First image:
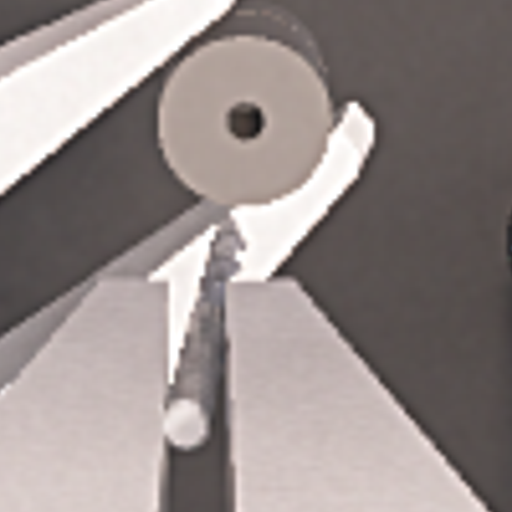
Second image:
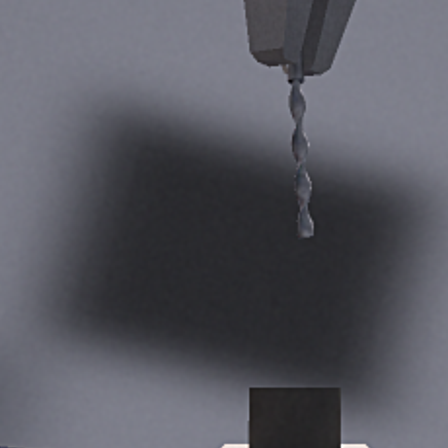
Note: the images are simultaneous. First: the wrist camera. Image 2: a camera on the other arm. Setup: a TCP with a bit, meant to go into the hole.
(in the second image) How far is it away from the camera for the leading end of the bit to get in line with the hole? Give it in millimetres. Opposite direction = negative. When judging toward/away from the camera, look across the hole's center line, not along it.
3.3

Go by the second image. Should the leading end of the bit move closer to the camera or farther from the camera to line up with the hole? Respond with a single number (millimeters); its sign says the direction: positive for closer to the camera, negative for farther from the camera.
-3.3

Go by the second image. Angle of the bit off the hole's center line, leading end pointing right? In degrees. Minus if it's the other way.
3

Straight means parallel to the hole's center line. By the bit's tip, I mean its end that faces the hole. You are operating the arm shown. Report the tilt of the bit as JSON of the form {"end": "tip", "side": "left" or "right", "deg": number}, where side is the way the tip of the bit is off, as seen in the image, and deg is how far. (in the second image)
{"end": "tip", "side": "right", "deg": 3}

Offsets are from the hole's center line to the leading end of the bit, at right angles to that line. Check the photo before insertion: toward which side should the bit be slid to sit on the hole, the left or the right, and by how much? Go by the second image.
The left, 2.2 mm

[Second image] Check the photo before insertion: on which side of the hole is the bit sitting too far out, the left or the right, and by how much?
The right, 2.2 mm

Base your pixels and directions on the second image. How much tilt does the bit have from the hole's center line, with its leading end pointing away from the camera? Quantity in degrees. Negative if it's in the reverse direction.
1
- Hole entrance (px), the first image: (245, 122)
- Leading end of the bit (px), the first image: (232, 233)
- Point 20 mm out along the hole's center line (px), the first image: (244, 168)
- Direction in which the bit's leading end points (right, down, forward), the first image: [0.08, -0.04, 1.00]
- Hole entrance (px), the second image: (294, 387)
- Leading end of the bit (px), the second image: (305, 237)
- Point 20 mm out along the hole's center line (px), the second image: (294, 283)
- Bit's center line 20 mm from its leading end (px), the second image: (299, 134)
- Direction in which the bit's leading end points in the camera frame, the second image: [0.06, 0.99, -0.11]
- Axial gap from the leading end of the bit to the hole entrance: 28.4 mm
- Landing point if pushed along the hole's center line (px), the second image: (306, 387)
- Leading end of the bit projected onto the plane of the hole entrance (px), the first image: (234, 160)

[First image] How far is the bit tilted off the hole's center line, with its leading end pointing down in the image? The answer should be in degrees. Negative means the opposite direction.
2

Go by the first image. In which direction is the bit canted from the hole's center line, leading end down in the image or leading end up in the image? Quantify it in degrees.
2° down

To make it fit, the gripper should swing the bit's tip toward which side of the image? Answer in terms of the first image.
Left

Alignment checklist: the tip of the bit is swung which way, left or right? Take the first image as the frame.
right

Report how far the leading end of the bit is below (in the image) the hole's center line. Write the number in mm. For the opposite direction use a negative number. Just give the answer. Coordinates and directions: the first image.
3.8

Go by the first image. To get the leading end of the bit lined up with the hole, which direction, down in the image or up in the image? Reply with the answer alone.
Up
